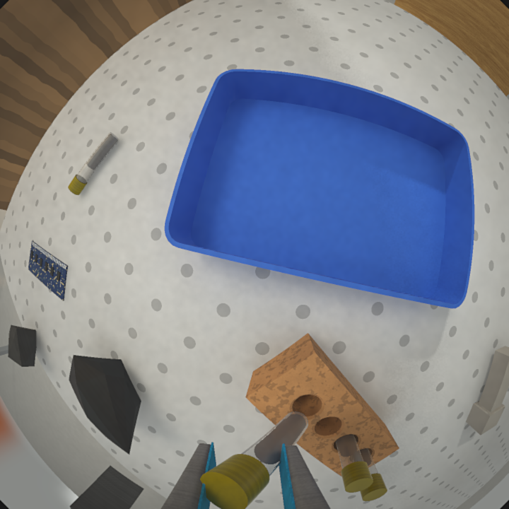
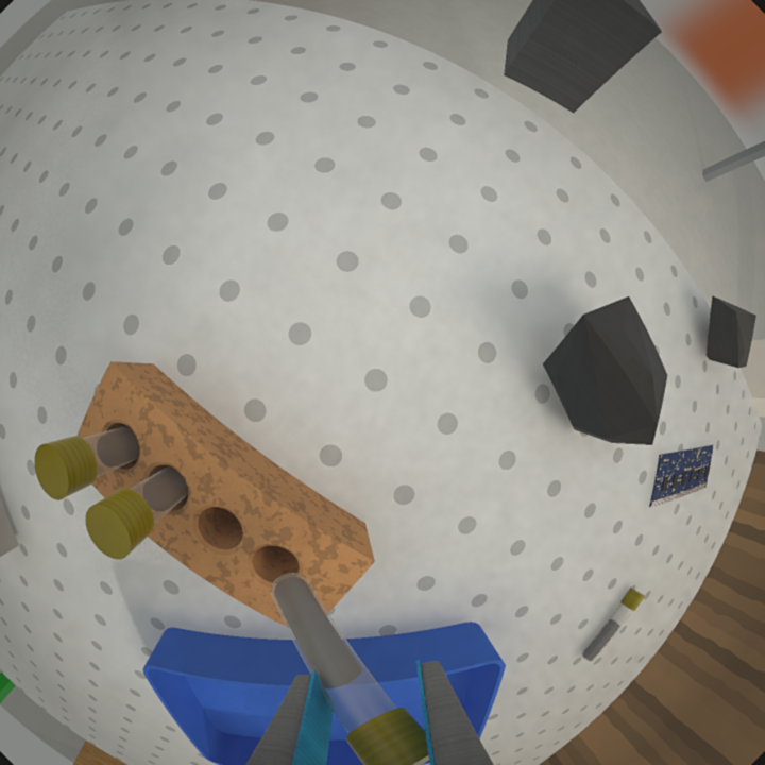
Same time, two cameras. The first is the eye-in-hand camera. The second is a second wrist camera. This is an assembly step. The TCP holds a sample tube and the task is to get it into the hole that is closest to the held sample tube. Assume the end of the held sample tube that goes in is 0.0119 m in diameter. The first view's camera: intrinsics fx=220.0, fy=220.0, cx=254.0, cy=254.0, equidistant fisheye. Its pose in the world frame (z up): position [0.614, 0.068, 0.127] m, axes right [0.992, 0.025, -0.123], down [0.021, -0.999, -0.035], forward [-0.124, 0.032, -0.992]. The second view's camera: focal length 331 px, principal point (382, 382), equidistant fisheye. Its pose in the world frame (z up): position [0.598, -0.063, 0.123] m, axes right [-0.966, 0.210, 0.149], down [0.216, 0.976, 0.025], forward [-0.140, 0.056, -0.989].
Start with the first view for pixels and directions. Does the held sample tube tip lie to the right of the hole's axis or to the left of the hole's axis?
Left
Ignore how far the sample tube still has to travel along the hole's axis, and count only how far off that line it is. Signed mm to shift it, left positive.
-5.9 mm
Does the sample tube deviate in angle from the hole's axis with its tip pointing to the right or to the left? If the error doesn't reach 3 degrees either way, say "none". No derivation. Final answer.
Right
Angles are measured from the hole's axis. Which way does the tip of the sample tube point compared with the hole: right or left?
Right
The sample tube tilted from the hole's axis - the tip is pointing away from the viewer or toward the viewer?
Away
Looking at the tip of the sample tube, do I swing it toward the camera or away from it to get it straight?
Toward
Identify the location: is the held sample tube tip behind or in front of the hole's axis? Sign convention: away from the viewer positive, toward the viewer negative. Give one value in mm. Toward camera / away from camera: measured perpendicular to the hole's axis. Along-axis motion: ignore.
-1.1
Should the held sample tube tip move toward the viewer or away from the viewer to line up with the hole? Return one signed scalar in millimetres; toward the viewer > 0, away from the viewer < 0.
-1.1
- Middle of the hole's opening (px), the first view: (307, 407)
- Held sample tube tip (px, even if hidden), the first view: (296, 421)
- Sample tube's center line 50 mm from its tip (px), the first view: (243, 475)
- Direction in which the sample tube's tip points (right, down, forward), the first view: [0.45, 0.32, 0.83]
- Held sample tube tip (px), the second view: (288, 585)
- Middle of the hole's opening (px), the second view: (275, 567)
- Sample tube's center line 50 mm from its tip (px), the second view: (382, 732)
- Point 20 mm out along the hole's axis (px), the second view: (265, 605)
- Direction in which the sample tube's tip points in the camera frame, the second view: [-0.53, -0.22, 0.81]
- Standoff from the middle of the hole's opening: 11.9 mm
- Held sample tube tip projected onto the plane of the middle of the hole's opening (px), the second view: (292, 564)
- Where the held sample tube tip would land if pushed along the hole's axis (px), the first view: (295, 407)
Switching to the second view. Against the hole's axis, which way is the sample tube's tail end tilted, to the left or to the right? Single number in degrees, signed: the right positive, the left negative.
26.6
